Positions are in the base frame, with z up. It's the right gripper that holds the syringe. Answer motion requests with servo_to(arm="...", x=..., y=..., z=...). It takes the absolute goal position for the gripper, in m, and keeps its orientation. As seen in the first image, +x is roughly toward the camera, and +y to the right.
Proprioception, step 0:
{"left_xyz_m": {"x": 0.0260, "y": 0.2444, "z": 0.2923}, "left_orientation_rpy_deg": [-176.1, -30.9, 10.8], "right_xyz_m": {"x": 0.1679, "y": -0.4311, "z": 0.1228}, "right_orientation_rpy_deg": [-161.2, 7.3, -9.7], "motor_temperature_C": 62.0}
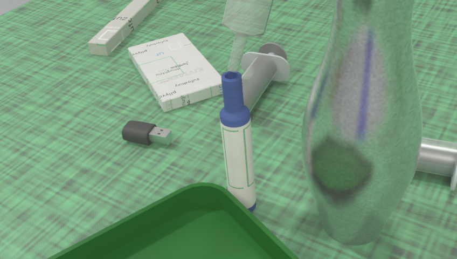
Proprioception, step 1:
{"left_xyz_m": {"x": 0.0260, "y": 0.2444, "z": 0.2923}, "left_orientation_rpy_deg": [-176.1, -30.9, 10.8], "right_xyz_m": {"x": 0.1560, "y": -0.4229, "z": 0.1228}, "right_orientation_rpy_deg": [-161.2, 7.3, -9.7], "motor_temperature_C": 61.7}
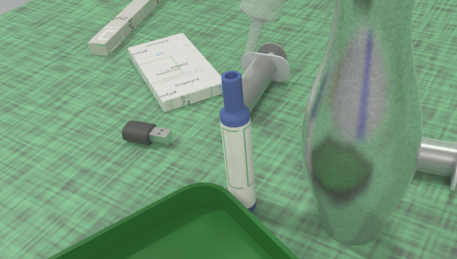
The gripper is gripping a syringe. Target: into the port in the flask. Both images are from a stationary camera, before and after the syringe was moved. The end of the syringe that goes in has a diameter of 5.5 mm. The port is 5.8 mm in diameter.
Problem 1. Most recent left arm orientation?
[-176.1, -30.9, 10.8]
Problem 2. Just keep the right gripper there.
servo_to(arm="right", x=0.1560, y=-0.4229, z=0.1228)
